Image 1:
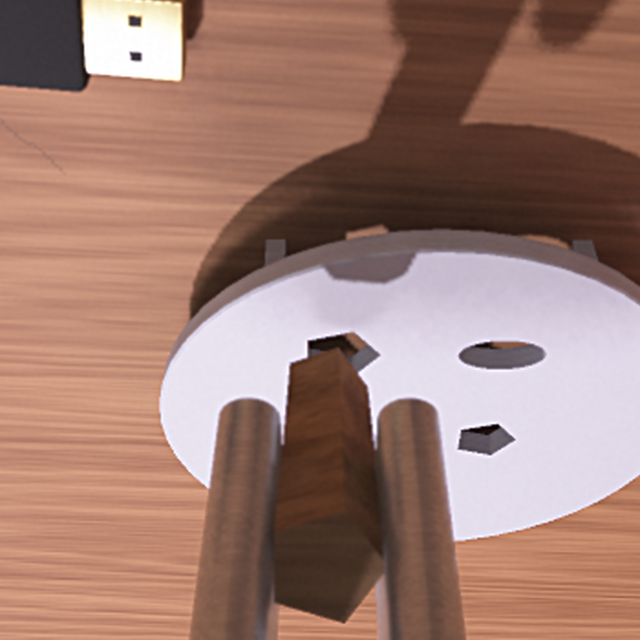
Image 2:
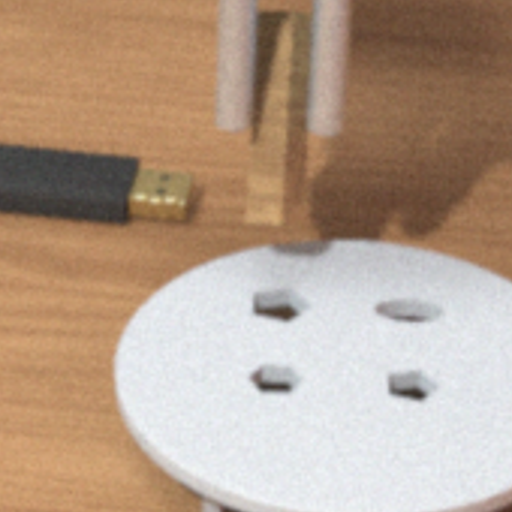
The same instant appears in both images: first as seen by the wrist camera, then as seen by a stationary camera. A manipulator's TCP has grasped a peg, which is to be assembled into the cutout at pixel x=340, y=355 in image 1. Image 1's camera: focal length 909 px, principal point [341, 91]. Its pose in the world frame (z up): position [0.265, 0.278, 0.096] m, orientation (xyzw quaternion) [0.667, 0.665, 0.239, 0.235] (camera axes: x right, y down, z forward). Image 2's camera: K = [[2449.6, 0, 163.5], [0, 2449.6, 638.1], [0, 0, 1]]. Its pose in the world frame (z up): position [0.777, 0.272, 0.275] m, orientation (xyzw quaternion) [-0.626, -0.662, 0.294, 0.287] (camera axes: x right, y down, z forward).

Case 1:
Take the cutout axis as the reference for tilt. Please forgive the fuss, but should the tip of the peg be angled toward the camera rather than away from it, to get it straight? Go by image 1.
Yes
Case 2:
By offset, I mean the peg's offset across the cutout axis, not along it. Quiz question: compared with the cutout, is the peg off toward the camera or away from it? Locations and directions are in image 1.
Toward it
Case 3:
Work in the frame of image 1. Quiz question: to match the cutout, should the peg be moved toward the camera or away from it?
Away from it
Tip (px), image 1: [324, 387]
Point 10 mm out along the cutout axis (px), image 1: [340, 414]
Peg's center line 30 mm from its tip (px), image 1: [325, 511]
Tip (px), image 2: [271, 224]
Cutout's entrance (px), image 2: [279, 304]
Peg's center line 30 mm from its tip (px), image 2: [280, 63]
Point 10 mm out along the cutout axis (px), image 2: [281, 260]
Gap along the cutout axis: 11.7 mm
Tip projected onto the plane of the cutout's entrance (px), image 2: [268, 276]
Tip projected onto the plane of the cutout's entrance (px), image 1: [325, 316]
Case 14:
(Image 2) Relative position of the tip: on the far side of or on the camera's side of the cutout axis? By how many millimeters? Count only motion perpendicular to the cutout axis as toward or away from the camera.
Far side, 9.6 mm
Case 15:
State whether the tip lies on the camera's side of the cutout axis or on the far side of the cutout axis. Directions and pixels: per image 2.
Far side
